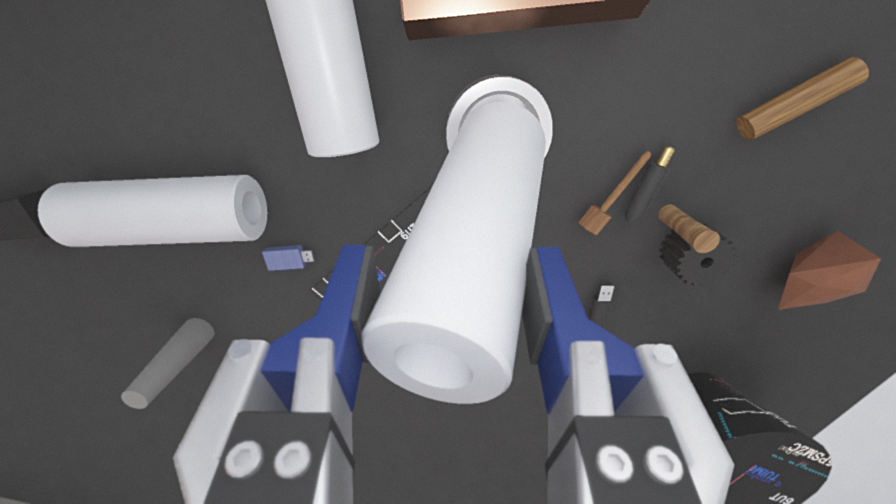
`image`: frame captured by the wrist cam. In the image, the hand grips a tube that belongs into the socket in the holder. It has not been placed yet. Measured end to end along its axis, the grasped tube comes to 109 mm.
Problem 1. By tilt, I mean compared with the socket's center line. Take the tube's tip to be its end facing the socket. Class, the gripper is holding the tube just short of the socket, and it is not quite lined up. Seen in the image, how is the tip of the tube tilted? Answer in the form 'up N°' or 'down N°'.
up 17°
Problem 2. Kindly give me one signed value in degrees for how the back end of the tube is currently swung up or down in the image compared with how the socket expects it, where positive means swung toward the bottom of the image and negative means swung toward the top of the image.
+17°
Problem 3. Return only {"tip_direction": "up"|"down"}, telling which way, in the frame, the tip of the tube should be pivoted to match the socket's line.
{"tip_direction": "down"}
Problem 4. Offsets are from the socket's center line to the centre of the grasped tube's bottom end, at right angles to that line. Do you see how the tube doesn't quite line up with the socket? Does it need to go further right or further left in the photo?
It needs to go further right.
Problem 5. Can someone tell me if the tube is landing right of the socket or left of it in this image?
It's landing left of it.
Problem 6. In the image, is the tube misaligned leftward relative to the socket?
Yes
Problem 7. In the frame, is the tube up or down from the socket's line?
It's up from the line in the frame.
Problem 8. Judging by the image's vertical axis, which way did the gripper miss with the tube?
Up
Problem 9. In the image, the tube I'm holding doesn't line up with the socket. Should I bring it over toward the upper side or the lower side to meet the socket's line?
lower
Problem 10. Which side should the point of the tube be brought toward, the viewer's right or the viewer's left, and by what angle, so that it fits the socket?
The viewer's left, 13°
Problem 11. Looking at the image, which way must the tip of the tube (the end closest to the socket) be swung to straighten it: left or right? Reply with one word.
left
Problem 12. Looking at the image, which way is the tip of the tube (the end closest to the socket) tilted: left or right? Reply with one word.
right
